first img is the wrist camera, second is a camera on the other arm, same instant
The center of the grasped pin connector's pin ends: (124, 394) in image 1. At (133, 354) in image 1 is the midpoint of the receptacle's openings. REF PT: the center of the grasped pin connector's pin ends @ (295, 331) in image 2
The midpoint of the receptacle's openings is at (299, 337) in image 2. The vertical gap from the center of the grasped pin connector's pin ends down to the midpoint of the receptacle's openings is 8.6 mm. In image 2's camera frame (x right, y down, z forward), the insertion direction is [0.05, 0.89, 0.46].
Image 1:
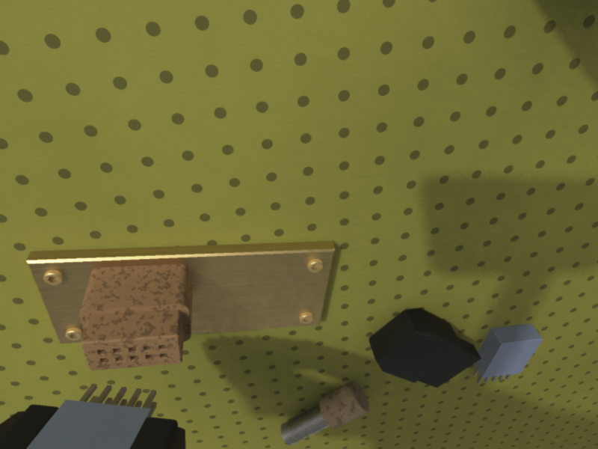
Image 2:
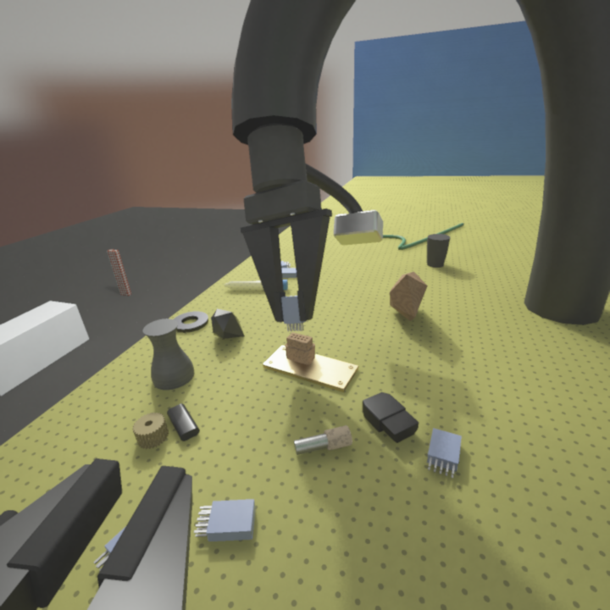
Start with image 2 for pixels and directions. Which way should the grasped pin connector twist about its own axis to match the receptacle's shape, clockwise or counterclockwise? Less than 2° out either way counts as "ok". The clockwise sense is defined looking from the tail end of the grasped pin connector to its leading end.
ok
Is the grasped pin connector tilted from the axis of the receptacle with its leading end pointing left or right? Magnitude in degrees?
2° right
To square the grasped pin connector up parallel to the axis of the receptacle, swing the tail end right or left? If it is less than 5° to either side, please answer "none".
none
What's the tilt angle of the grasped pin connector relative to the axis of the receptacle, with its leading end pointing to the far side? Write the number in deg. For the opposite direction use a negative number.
-24
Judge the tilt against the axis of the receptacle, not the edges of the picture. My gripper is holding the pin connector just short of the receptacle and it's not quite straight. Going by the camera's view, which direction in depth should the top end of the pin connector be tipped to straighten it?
Toward the camera
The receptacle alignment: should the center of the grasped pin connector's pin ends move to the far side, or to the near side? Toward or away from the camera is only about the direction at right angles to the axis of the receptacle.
far side
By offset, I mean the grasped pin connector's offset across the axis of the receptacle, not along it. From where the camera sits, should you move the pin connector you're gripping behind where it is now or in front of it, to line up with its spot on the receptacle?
Behind
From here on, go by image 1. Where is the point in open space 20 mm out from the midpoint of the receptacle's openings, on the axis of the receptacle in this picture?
(121, 436)
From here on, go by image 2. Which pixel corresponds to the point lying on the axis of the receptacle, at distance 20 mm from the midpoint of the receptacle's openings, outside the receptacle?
(298, 318)
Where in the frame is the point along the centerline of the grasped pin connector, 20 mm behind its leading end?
(293, 309)
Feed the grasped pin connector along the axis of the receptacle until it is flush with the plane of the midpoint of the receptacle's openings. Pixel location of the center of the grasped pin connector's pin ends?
(296, 338)
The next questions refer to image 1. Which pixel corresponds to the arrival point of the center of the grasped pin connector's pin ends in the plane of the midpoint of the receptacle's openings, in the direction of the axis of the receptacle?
(129, 362)
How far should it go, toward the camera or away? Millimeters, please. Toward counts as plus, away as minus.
+3.6 mm
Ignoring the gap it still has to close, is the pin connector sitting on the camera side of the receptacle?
No
